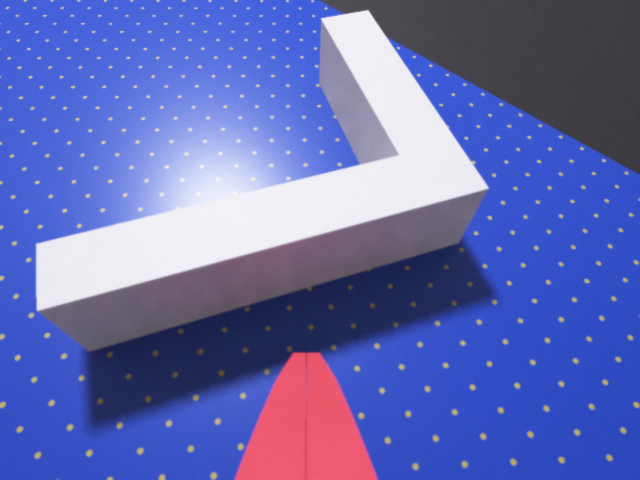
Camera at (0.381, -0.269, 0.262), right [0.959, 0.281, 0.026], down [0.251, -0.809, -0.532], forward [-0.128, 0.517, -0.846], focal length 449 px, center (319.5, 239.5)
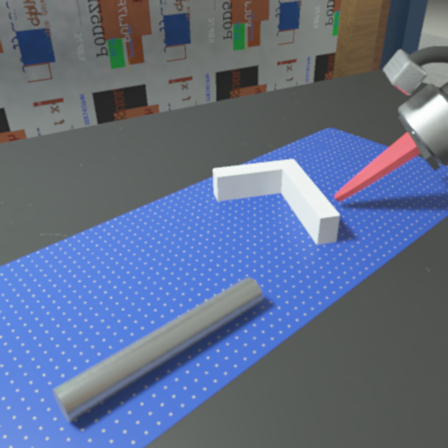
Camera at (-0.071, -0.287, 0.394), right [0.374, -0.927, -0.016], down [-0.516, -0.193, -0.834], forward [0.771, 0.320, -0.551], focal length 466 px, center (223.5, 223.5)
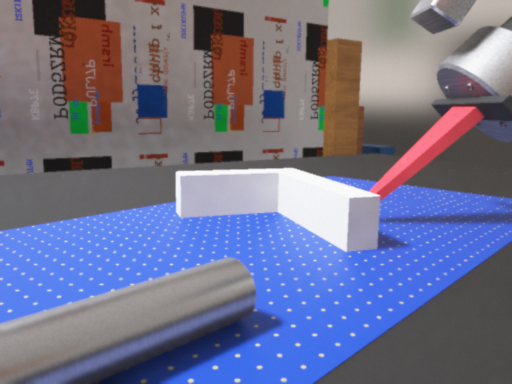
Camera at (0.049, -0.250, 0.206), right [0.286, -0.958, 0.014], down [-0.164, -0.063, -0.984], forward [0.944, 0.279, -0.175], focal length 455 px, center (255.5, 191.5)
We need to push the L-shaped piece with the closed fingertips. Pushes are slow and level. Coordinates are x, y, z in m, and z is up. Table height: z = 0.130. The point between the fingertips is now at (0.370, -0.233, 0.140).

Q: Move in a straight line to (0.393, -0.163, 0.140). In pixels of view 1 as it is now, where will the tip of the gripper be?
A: (430, 189)

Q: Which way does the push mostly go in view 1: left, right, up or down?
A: up

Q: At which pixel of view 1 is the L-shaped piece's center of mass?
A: (320, 185)

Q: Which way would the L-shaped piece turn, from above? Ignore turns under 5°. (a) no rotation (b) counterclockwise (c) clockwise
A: b

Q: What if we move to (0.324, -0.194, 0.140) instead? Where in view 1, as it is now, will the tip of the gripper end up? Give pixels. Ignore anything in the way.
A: (210, 209)

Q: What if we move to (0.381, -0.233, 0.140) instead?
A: (345, 372)

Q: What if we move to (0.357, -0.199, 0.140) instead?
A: (298, 246)
